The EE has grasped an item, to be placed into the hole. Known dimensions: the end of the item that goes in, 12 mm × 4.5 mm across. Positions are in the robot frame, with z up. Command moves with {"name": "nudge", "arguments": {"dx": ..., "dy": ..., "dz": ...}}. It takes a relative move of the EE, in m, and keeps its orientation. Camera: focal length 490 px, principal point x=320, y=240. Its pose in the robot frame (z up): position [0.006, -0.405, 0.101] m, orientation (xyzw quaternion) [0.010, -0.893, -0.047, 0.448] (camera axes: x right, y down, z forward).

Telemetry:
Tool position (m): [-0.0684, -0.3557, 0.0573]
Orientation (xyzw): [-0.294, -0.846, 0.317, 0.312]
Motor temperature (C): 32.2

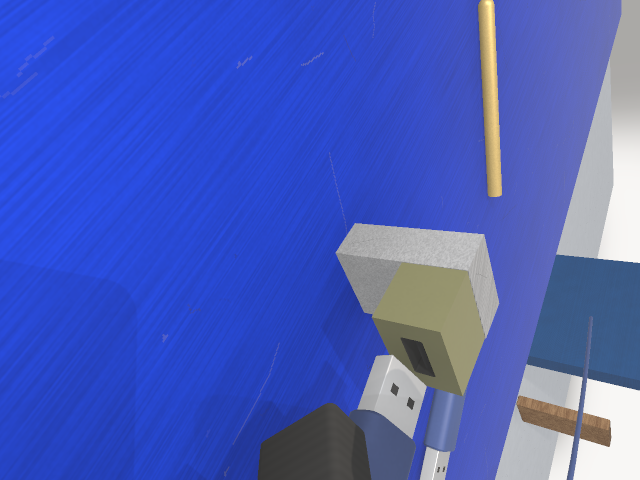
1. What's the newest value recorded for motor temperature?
32.2 C
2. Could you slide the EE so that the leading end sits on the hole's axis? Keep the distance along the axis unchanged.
{"name": "nudge", "arguments": {"dx": 0.0008, "dy": -0.0009, "dz": 0.0027}}
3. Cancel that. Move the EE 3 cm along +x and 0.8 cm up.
{"name": "nudge", "arguments": {"dx": 0.0300, "dy": 0.0000, "dz": 0.0080}}
